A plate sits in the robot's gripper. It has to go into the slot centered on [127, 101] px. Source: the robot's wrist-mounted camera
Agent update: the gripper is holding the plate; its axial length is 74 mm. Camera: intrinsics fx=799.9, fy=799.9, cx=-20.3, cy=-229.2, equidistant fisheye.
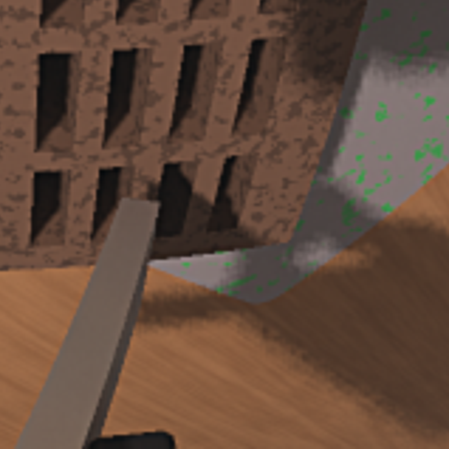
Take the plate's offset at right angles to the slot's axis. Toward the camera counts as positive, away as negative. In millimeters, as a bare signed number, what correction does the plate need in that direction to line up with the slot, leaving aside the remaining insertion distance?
22.7
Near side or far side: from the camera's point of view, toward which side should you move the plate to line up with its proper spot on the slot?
Near side
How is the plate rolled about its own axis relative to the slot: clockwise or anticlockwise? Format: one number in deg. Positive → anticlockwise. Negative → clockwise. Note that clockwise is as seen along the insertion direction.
-2
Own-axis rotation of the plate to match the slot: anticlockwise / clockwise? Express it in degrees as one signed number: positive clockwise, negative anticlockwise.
-2
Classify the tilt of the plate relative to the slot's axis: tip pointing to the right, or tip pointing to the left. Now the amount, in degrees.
right, 14 degrees
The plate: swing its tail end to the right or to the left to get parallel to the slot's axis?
right
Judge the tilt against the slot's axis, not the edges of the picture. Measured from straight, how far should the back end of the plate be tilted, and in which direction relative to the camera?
26°, away from the camera
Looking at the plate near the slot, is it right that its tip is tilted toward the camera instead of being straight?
No
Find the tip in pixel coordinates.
(131,254)
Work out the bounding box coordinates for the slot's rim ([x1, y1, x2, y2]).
[101, 47, 154, 149]
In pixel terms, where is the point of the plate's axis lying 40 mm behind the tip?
(77,408)
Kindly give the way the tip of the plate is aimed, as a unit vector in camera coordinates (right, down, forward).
[0.32, 0.06, 0.94]
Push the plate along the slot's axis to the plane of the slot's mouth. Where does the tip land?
(119,195)
